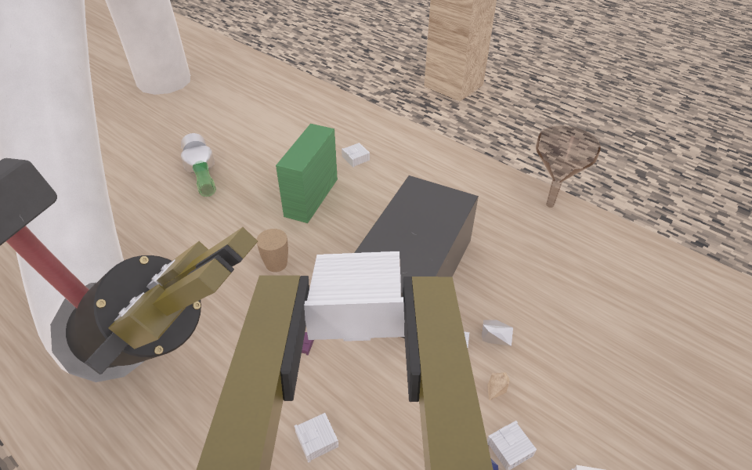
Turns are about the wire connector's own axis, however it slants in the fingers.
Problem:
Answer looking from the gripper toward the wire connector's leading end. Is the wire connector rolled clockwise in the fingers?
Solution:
no

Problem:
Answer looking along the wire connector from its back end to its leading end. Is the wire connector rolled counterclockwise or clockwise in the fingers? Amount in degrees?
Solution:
counterclockwise, 4°

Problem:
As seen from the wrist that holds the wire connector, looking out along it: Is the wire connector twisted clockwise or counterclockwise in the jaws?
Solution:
counterclockwise
